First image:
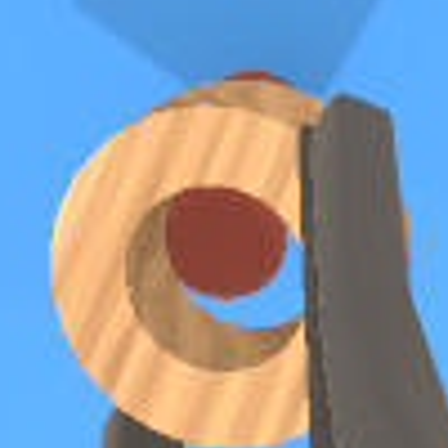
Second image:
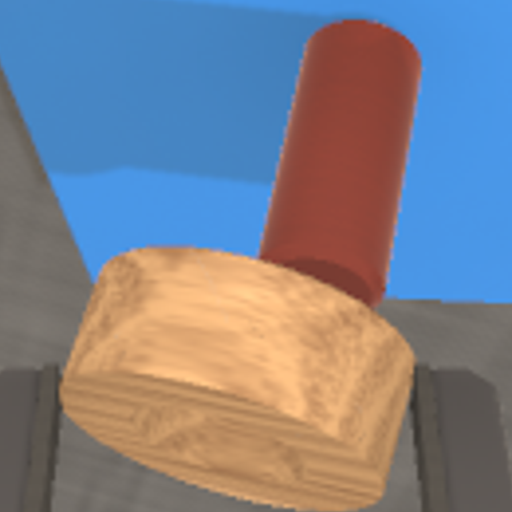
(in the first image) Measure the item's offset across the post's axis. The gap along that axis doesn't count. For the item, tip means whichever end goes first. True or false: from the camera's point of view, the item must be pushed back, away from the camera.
True

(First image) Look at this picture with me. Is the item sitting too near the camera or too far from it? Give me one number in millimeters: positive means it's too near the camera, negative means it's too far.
+3.4 mm

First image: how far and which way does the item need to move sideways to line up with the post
2.1 mm left

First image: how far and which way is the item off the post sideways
2.1 mm right

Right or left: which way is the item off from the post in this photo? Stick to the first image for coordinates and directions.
It's off to the right.

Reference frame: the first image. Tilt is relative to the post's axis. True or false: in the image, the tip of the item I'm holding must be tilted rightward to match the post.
False

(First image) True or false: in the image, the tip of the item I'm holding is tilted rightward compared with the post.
True

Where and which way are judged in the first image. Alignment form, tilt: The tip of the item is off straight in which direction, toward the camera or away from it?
The tip is off straight by 9° away from the camera.

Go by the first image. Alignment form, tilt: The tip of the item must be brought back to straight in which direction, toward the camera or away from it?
The tip must be brought back 9° toward the camera.

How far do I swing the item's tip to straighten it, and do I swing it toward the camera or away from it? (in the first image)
9°, toward the camera
